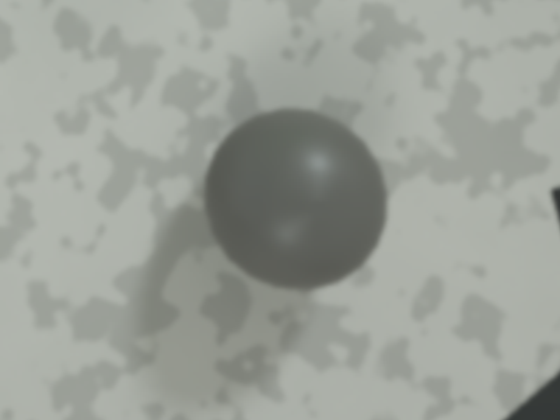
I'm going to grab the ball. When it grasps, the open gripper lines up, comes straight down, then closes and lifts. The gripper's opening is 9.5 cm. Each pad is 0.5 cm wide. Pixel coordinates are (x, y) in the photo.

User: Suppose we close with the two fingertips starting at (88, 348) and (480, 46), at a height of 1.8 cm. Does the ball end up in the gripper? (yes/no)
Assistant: yes
